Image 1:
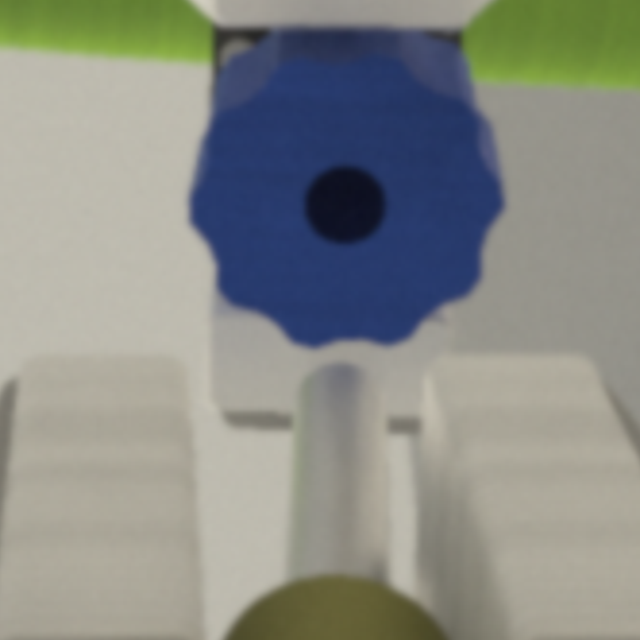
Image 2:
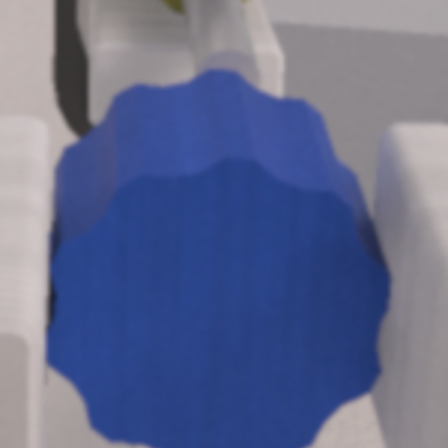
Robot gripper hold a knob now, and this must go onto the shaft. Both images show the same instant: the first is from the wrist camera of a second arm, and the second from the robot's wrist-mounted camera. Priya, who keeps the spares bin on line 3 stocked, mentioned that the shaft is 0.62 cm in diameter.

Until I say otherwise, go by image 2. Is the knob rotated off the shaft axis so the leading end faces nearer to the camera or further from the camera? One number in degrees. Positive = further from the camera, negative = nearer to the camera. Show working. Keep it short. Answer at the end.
If it were straight, the knob would be seen about 25° from end-on
It's seen about 25° from end-on
Its rear end leans 25 - 25 = 0°
So: 0
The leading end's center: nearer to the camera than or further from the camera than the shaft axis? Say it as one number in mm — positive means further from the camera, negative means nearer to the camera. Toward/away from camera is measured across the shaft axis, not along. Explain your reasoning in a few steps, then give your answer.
Image 2: leading end at [203, 215], shaft at [228, 80]
Image 1: leading end at [345, 205], shaft at [340, 405]
Let g be the gap along the axis, d the offset away from image 2's camera, and s the offset to the right in image 2
s ≈ -4.1 mm
In image 2 it looks 10.0 mm out along the axis: 0.36 g + 0.93 d + 0.03 s = 10.0
In image 1 it looks 15.7 mm out along the axis: 0.39 g - 0.21 d - 0.9 s = 15.7
Solving: g = 30.3 mm, d = -0.9 mm
So: -0.9
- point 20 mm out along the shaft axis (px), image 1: [341, 301]
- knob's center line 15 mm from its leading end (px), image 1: [345, 150]
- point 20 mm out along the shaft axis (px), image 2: [245, 164]
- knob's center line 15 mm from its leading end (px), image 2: [215, 305]
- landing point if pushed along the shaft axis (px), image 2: [184, 80]
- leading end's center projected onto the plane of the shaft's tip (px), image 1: [343, 347]
